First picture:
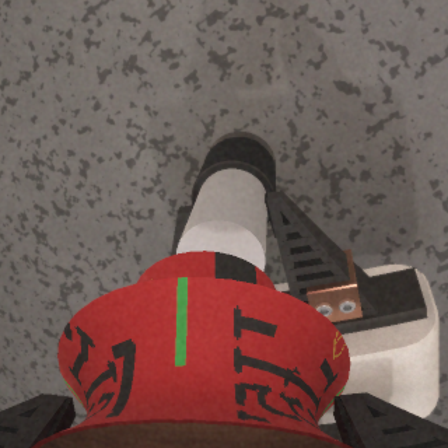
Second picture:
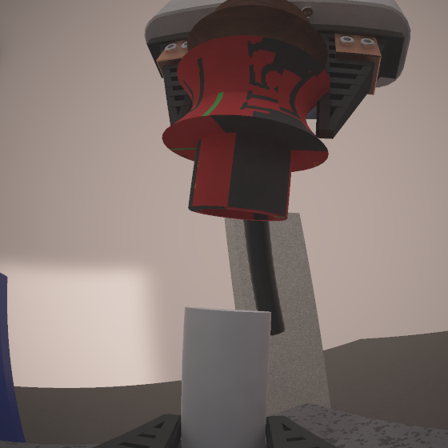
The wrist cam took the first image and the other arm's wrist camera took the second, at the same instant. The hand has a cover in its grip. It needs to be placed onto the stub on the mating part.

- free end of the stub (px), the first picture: (220,260)
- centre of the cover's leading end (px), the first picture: (205,305)
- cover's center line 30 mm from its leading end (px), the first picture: (202,428)
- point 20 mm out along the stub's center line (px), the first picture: (211,302)
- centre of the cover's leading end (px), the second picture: (237,214)
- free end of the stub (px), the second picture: (228,310)
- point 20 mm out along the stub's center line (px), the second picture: (232,237)
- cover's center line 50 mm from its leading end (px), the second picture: (254,71)
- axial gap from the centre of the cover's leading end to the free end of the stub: 27.9 mm
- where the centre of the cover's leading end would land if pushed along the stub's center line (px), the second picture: (232,309)
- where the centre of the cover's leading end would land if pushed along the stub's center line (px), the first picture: (219,245)

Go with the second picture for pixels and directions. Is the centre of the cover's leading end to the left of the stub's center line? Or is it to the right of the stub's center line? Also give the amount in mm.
right, 1.1 mm

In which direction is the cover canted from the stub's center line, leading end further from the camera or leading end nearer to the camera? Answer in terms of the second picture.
further

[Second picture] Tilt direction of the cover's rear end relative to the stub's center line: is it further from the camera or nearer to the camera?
nearer

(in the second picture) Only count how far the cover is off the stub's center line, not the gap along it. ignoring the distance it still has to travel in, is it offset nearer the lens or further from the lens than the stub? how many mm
further from the lens, 4.3 mm

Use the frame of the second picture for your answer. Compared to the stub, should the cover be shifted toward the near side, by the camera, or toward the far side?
Toward the near side, 4.3 mm.

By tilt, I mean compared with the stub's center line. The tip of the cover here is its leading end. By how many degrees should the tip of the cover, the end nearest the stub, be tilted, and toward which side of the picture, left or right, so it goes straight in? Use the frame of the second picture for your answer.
2° to the right

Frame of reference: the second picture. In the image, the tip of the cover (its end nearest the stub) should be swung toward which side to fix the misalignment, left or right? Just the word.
right

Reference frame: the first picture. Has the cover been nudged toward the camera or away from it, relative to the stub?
Toward it

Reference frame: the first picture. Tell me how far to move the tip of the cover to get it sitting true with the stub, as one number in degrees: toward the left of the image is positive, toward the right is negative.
-7°
